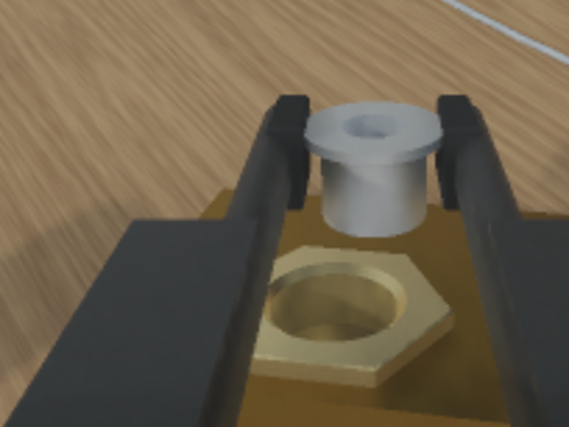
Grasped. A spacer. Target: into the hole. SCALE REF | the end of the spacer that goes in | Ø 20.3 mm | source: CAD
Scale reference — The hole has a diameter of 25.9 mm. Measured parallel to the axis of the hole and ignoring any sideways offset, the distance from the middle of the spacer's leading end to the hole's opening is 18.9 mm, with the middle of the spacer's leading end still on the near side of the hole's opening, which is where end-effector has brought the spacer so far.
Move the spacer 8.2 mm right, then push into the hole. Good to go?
Not yet. That move goes the wrong way. Move the spacer 8.2 mm left. Then guide it straight in.
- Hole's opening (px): (333, 298)
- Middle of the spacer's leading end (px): (374, 212)
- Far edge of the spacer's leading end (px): (373, 189)
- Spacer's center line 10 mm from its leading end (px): (373, 165)
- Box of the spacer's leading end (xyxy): [322, 189, 426, 237]
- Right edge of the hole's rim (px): (397, 297)
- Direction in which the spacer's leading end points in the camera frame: [0.01, 0.96, 0.28]
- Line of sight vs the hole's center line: 59°
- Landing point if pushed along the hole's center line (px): (374, 297)
